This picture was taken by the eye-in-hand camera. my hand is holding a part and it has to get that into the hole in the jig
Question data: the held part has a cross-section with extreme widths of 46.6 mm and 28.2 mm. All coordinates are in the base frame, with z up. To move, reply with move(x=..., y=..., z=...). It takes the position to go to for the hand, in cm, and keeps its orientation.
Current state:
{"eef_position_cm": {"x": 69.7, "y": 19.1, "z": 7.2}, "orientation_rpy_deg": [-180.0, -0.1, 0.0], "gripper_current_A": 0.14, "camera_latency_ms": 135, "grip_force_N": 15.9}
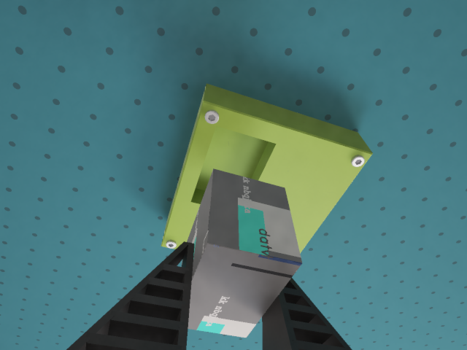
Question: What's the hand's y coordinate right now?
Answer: 19.1 cm
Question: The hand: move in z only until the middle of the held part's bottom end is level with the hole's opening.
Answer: move(x=69.7, y=19.1, z=4.0)
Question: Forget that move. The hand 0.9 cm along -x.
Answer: move(x=68.8, y=19.1, z=7.2)
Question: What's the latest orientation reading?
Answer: [-180.0, -0.1, 0.0]
